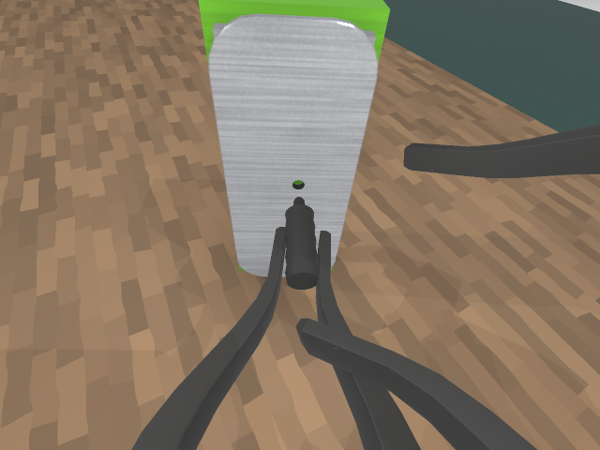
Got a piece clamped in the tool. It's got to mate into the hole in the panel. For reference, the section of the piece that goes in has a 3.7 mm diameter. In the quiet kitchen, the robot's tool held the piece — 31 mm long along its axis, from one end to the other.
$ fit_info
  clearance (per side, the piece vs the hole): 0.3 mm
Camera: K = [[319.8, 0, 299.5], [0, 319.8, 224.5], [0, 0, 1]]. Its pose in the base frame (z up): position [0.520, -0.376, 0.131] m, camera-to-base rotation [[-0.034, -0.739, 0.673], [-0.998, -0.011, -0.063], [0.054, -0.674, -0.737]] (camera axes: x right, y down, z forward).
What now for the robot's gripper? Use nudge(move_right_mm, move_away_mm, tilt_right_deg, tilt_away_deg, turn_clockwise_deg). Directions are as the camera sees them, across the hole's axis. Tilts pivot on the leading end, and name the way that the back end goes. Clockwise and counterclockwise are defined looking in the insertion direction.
nudge(0.0, -0.2, 0, 0, 0)

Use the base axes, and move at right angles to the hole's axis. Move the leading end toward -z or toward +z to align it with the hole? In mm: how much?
+z, 0.2 mm

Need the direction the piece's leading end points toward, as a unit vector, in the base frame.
[1.00, 0.00, 0.00]

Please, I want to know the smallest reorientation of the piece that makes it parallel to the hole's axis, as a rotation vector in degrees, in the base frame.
[0, 0, 0]

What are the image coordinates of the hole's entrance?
[298, 184]

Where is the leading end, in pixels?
[298, 199]

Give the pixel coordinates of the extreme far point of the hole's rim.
[298, 189]

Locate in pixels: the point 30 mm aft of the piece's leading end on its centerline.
[302, 278]

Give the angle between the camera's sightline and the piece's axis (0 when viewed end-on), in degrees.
43 deg

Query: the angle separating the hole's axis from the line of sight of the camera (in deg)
41 deg

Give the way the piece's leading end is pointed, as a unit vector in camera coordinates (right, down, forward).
[-0.03, -0.74, 0.67]

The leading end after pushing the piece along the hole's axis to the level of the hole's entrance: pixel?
[298, 185]

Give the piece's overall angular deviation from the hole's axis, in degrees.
0 deg

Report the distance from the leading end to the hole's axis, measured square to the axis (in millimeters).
0.2 mm
